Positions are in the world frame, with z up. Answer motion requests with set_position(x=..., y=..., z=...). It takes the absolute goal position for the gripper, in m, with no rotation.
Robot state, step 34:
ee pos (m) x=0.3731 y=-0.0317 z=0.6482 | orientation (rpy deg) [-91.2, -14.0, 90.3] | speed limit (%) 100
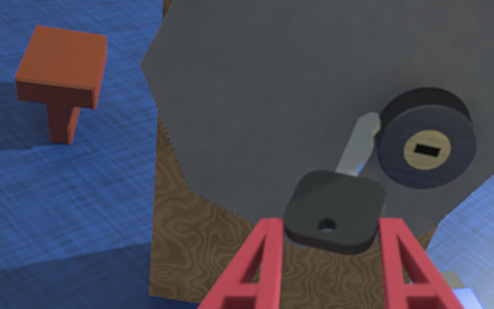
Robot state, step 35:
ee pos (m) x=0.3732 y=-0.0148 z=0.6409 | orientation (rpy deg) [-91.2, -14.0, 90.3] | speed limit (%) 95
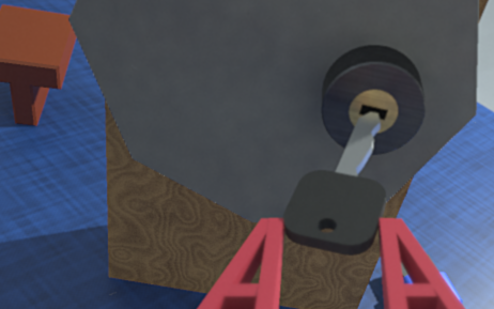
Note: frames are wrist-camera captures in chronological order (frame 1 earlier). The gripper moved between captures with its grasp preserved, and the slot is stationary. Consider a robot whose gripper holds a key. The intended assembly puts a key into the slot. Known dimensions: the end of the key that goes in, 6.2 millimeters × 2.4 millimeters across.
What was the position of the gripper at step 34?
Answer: x=0.3731 y=-0.0317 z=0.6482
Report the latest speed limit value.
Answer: 95%
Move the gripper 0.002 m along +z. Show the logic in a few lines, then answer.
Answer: Now at x=0.3732 y=-0.0148 z=0.6409
Move by x=0.0000 y=0.0000 z=0.0020
x: 0.3732 + 0.0000 = 0.3732
y: -0.0148 + 0.0000 = -0.0148
z: 0.6409 + 0.0020 = 0.6429
Final answer: set_position(x=0.3732, y=-0.0148, z=0.6429)
